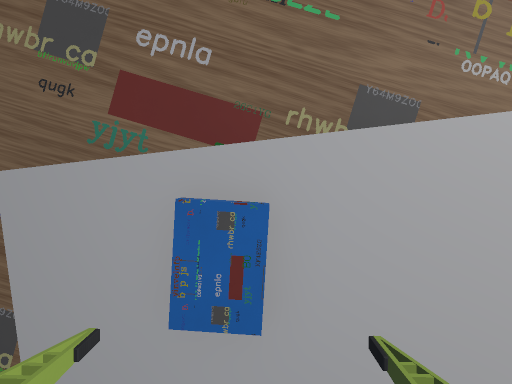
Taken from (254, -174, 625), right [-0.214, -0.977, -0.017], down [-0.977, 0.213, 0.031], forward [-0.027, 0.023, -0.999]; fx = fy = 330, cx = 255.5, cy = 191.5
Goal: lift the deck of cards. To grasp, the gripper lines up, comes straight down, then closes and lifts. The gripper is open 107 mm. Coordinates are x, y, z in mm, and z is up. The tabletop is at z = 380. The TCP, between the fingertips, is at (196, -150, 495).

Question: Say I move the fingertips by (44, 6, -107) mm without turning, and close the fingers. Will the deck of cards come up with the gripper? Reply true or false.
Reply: true
